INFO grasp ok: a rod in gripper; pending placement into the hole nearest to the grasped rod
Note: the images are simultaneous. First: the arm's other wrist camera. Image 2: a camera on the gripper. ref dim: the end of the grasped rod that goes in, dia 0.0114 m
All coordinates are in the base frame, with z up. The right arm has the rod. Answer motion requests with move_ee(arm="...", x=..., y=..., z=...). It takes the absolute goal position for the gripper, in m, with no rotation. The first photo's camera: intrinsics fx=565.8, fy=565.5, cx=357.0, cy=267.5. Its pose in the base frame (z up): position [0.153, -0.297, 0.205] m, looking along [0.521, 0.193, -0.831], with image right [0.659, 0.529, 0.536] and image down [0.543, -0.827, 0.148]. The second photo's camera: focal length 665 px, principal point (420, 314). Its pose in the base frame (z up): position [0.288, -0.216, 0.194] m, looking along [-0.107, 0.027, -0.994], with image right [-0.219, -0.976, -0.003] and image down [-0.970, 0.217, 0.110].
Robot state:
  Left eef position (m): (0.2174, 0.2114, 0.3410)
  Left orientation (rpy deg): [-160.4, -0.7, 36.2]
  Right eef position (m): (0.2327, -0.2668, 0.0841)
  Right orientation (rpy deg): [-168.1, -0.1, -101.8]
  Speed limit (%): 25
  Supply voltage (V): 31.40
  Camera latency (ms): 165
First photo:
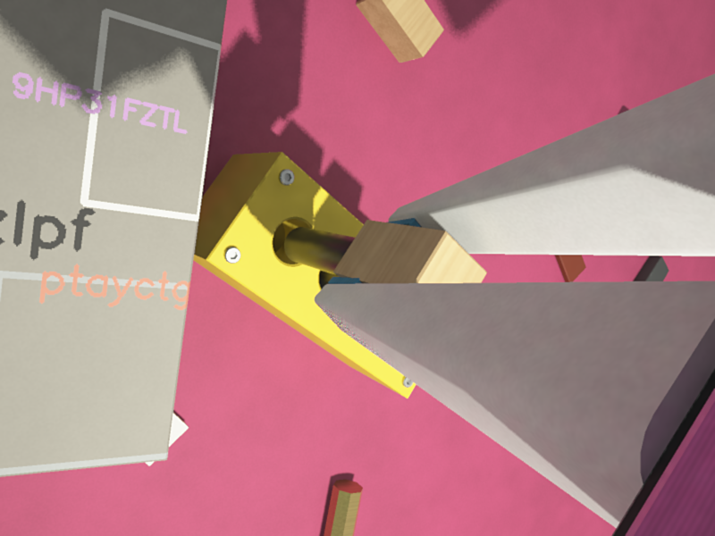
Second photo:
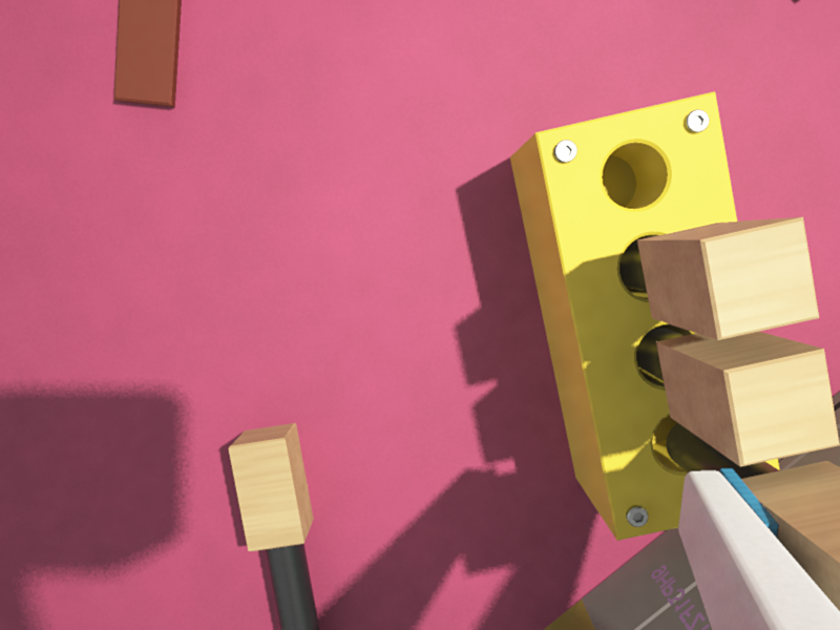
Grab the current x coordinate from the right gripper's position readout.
0.2327 m
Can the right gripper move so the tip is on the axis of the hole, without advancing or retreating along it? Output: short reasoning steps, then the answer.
Now at (0.2327, -0.2668, 0.0841)
Move by (-0.0008, 0.0001, 0.0000)
x: 0.2327 - 0.0008 = 0.2319
y: -0.2668 + 0.0001 = -0.2667
z: 0.0841 + 0.0000 = 0.0841
=> move_ee(arm="right", x=0.2319, y=-0.2667, z=0.0841)
